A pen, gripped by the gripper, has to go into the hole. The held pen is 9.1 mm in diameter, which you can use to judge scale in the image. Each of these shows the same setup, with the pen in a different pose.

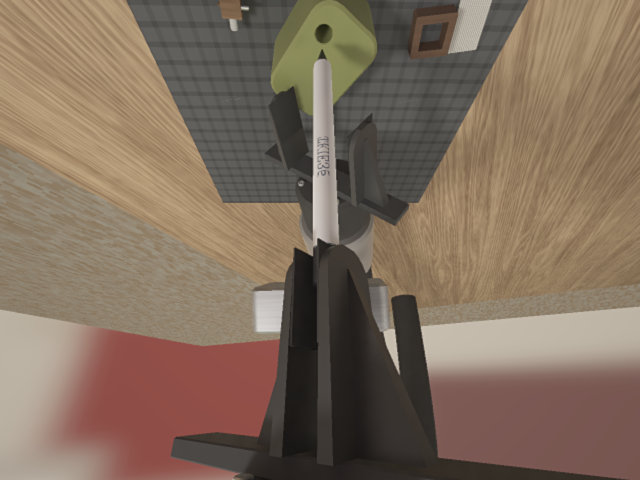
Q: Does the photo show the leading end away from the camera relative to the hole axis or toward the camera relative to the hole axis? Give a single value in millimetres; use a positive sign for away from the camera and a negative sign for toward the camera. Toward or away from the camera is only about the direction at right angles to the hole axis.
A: 2.2

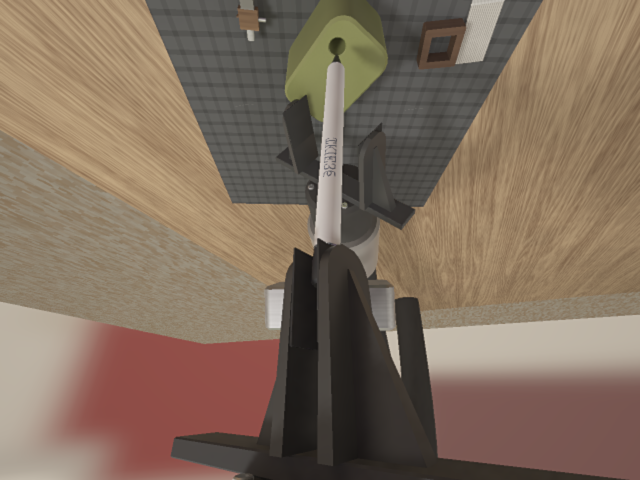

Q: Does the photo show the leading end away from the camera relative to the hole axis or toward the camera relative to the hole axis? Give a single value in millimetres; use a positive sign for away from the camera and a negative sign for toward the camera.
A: -4.0

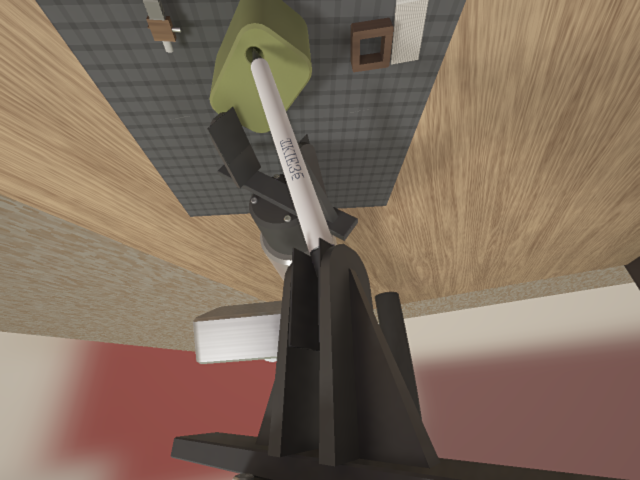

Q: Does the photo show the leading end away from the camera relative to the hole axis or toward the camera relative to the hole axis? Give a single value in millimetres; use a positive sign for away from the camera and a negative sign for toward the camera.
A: -6.5
